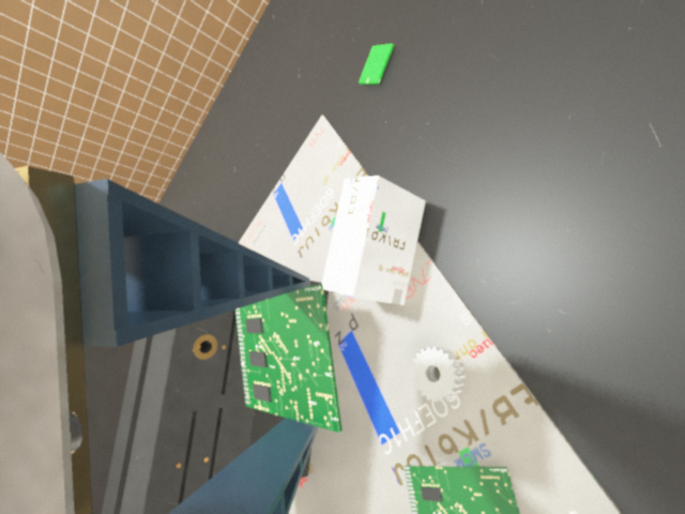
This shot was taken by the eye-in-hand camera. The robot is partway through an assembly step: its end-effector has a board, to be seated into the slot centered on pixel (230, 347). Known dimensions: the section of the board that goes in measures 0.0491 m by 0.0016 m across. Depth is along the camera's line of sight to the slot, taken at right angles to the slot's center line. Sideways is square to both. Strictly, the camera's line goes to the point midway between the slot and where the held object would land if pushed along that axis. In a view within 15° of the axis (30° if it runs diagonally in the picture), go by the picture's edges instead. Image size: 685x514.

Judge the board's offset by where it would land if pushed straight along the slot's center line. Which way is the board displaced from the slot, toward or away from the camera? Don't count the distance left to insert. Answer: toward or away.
toward

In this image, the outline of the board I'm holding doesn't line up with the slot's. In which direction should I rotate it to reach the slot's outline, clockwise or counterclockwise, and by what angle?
Clockwise, 13°.

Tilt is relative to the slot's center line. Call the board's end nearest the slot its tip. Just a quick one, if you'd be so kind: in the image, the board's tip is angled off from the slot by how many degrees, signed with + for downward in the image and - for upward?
+6°
